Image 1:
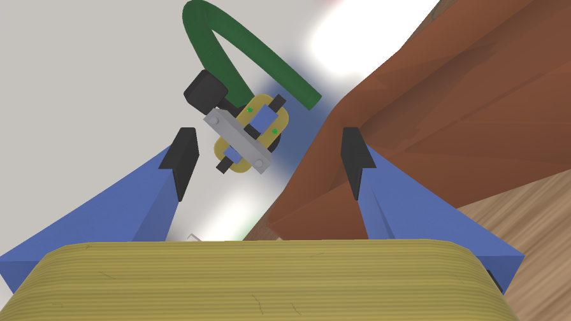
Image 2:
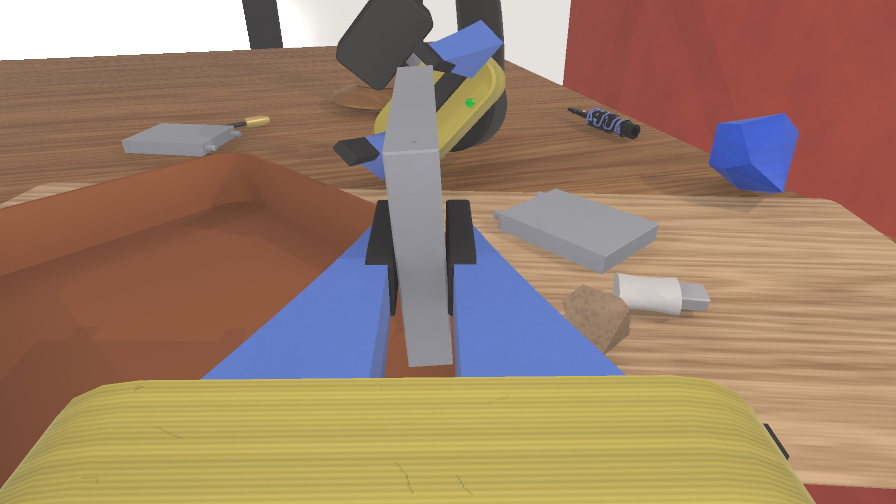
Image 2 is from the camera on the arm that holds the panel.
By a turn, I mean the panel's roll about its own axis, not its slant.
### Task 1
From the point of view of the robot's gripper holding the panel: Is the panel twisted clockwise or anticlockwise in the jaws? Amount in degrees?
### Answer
anticlockwise, 4°
